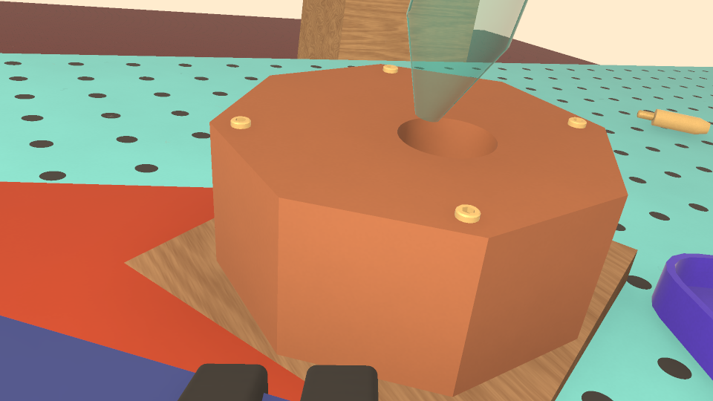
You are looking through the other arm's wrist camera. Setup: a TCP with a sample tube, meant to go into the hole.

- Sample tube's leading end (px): [427, 116]
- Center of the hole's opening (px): [447, 136]
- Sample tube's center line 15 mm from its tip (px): [446, 60]
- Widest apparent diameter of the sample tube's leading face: 25 px
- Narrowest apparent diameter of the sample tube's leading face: 9 px
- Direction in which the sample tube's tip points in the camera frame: [-0.26, 0.83, 0.50]
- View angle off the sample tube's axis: 70.1°
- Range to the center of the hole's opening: 15.3 cm
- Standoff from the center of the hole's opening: 5.1 mm
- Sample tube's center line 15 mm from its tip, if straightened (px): [435, 58]
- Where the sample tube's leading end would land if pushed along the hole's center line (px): [424, 134]
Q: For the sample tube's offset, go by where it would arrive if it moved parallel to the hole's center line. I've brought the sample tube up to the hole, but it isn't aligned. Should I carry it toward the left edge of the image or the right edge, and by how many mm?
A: The right edge, 5.9 mm
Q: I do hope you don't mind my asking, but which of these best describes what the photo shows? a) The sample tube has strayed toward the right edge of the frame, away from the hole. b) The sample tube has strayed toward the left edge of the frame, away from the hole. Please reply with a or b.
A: b
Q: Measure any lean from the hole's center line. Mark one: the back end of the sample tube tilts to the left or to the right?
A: right
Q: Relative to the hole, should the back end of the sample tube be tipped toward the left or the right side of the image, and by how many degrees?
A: Toward the left side, 10.6 degrees
